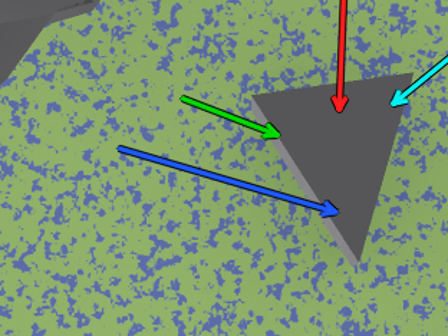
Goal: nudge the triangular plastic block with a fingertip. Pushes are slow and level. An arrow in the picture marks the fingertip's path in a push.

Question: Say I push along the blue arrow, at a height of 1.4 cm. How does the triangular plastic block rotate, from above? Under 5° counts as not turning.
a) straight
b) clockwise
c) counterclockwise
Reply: c
